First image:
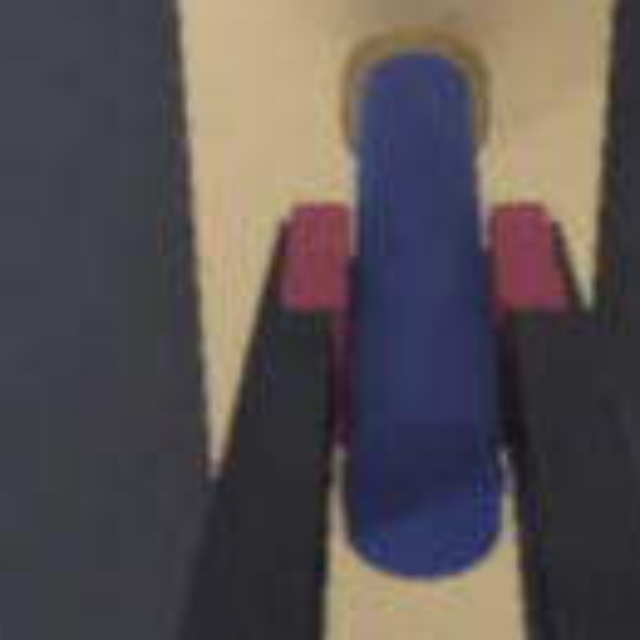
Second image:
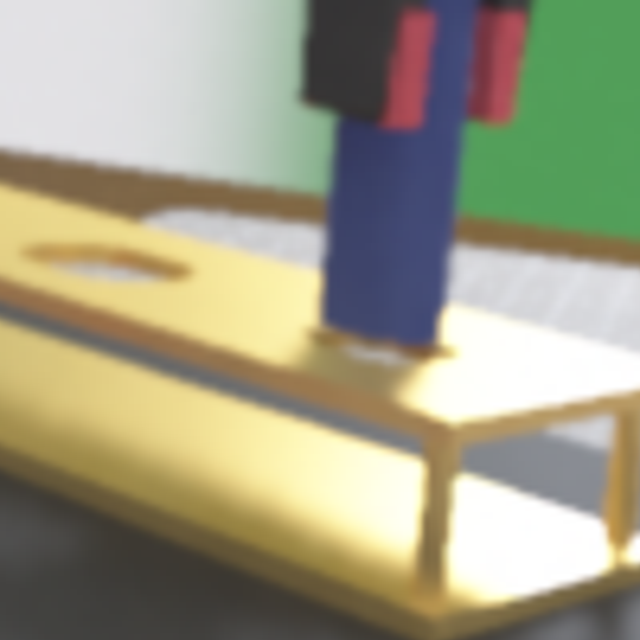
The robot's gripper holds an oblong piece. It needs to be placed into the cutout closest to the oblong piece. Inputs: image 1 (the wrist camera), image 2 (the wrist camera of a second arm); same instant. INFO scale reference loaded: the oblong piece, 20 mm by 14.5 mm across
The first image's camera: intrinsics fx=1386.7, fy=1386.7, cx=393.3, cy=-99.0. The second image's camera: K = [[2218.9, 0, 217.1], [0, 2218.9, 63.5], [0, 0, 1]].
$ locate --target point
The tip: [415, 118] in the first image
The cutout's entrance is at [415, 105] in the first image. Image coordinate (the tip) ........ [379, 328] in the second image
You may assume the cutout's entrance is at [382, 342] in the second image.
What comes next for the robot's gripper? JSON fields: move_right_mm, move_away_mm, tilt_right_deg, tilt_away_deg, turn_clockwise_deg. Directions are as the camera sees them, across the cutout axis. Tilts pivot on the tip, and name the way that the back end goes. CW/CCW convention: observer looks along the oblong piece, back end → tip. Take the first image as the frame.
{"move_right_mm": 0.0, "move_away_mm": -0.7, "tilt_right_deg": 0, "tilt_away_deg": 0, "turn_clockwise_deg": 0}
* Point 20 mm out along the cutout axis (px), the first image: [417, 199]
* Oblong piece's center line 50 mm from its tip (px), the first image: [421, 409]
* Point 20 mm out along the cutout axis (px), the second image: [395, 206]
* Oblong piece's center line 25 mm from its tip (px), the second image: [395, 158]
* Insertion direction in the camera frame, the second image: [-0.09, 0.99, 0.10]
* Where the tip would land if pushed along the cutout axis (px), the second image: [378, 341]
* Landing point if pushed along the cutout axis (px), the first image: [415, 110]

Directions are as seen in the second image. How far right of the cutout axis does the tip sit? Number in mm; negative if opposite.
-1

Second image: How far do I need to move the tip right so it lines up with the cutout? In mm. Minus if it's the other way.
1
